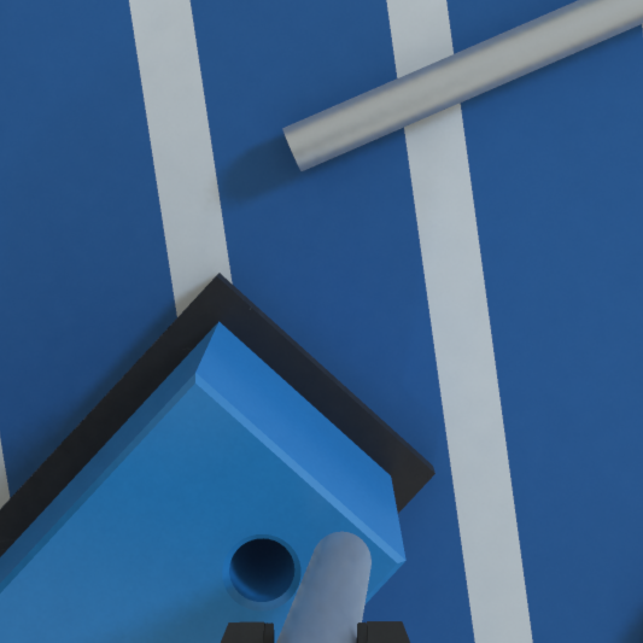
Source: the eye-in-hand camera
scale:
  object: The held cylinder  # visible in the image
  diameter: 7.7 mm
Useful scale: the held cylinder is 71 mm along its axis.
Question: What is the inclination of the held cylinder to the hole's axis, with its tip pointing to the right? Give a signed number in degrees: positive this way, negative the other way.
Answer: +5
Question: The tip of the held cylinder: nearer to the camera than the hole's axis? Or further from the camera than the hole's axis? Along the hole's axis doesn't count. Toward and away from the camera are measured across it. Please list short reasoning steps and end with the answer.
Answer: Tip at (341,562), hole at (261,572)
Gap along the axis ≈ 6.8 mm
Pushed straight in, it lands at (340,543)
Its miss has a component of 31.5 px nearer to the camera
Scale that way ≈ 7.25 px/mm
Offset = 31.5 / 7.25 = 4.3 mm
Answer: Nearer
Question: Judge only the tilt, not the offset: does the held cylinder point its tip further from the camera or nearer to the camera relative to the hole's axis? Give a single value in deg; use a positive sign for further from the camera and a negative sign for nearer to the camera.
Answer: +9
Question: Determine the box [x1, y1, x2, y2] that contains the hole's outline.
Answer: [228, 540, 294, 604]
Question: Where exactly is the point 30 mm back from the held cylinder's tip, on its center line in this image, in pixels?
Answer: (325,618)
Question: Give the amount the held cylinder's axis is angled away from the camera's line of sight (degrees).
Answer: 11 deg
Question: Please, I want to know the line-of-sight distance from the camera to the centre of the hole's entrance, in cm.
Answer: 18.0 cm
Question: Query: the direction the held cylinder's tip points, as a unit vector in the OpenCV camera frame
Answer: [0.02, 0.10, 0.99]
